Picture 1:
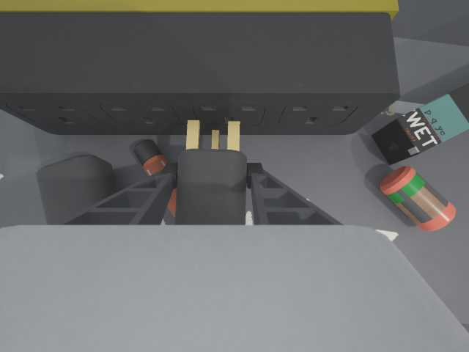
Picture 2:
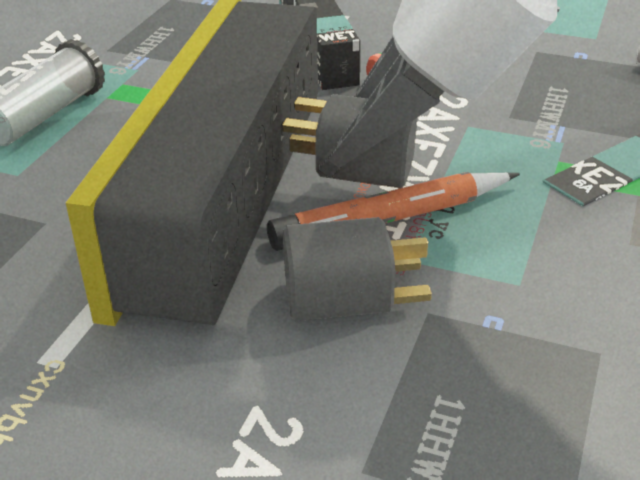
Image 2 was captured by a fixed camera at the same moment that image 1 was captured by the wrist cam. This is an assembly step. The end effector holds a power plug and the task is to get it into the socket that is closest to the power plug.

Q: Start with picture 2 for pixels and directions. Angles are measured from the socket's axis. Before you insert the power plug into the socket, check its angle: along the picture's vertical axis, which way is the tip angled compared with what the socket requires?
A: Up

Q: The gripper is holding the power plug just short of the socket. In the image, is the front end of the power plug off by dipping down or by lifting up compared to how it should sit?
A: up
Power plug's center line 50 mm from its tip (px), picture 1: (211, 213)
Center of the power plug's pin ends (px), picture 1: (215, 127)
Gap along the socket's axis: 7 mm

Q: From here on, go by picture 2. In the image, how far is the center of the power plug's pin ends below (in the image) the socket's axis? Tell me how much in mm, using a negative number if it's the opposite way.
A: +6

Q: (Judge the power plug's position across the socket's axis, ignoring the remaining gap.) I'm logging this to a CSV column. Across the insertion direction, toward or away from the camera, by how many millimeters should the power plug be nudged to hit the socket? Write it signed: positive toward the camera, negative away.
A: -6

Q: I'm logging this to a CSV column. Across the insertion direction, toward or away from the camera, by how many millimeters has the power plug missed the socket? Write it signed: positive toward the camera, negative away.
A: 6
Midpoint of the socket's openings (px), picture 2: (281, 118)
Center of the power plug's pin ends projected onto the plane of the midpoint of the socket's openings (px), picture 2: (277, 129)

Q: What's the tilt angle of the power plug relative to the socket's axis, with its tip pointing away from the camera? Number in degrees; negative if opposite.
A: +1
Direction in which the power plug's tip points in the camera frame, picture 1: [0.03, -0.99, 0.16]
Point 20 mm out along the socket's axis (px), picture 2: (319, 122)
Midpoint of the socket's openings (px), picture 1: (229, 115)
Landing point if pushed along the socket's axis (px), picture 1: (215, 116)
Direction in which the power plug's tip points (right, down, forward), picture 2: [-0.97, -0.16, 0.18]
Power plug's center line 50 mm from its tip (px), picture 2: (386, 143)
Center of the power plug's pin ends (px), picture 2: (290, 130)
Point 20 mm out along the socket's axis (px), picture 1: (229, 148)
